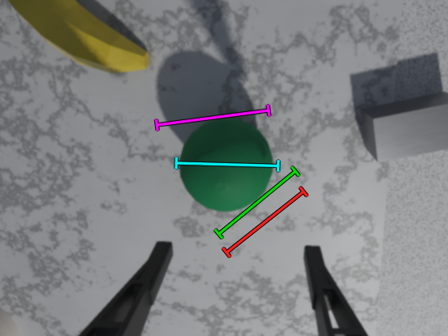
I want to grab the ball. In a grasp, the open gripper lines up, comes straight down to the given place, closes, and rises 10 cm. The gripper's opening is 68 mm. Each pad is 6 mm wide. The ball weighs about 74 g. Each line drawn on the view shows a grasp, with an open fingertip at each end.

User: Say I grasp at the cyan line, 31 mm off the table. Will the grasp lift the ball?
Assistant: Yes.
